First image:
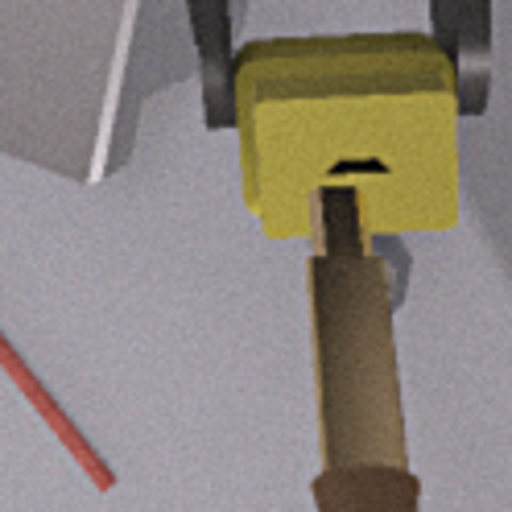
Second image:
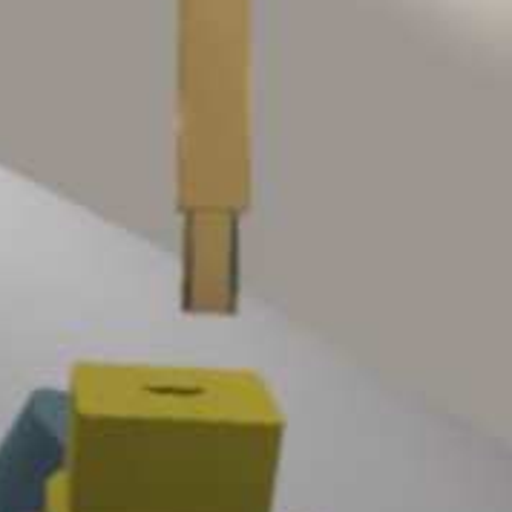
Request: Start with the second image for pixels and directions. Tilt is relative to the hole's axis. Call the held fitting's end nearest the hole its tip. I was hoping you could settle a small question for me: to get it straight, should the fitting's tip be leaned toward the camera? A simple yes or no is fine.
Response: No
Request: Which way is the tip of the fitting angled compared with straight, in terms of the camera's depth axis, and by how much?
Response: Toward the camera, 27.9°
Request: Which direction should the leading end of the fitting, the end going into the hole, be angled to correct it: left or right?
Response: left
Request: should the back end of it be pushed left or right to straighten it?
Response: right
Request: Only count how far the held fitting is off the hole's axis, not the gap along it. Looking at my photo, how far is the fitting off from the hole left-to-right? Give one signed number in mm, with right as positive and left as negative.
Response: +2 mm
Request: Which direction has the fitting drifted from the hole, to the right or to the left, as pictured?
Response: It has drifted to the right.
